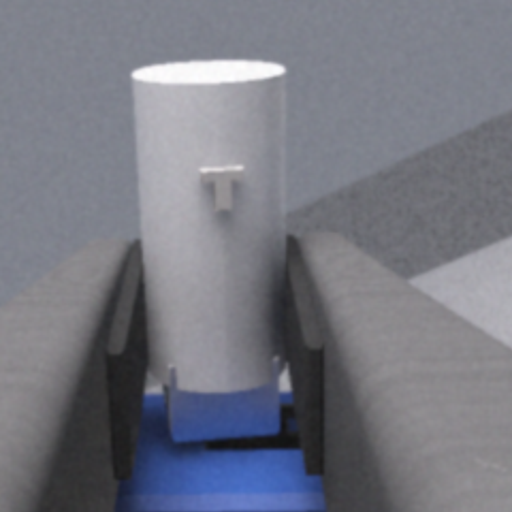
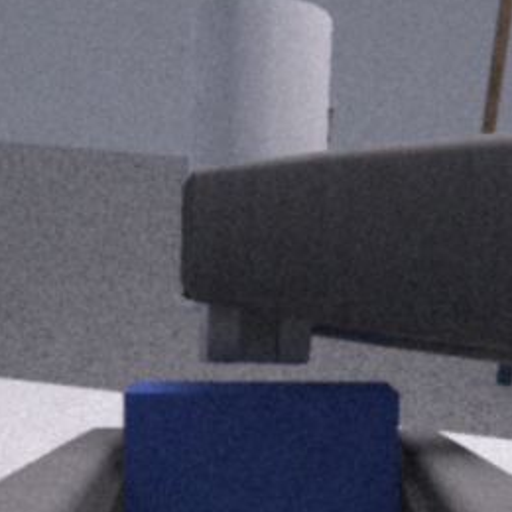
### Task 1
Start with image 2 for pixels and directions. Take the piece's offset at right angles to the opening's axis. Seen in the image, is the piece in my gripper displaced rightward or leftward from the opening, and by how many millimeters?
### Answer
Rightward, 2 mm
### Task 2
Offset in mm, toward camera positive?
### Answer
6 mm
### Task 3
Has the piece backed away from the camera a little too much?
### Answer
No
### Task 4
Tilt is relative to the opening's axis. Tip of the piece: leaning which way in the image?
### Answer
Left
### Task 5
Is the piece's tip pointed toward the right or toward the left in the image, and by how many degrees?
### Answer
Toward the left, 2°
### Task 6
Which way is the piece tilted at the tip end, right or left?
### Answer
Left
